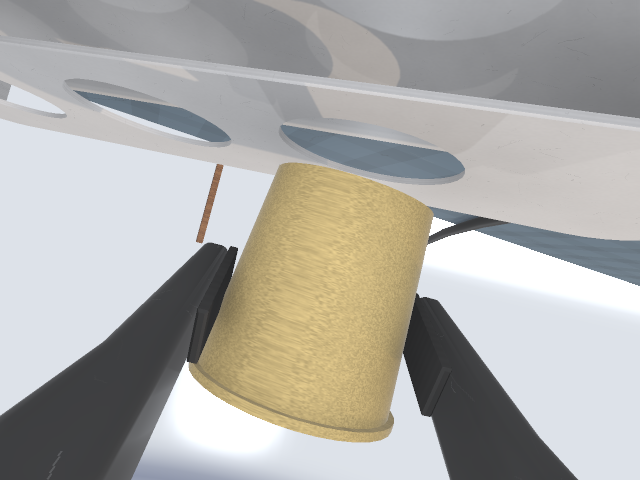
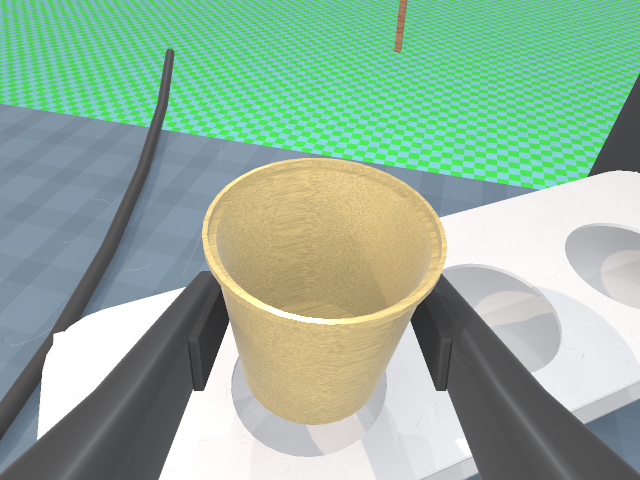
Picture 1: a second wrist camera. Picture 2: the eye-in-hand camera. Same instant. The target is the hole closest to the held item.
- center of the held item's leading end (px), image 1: [354, 193]
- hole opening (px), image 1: [369, 156]
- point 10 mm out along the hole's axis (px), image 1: [359, 195]
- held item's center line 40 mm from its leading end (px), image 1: [304, 350]
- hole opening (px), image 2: [309, 376]
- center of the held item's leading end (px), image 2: [312, 356]
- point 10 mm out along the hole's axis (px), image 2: [308, 358]
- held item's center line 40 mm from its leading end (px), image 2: [322, 258]
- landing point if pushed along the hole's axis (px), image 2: [313, 373]
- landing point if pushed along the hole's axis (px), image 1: [364, 155]

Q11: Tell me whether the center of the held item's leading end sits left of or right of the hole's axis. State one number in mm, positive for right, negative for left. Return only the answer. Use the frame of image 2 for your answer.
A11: 1.2

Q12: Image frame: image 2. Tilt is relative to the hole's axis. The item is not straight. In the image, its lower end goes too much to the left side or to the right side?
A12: left

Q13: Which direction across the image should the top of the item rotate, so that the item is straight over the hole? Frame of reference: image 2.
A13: Left

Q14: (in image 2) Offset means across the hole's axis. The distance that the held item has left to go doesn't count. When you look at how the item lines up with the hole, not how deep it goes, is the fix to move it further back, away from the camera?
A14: No

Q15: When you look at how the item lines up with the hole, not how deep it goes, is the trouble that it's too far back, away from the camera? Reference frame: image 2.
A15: Yes

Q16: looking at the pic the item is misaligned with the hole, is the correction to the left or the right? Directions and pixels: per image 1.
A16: to the right

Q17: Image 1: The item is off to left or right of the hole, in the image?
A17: Left

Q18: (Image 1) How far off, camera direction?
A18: 0.6 mm too far from the camera.

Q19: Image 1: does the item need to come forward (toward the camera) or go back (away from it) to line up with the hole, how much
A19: forward, 0.6 mm
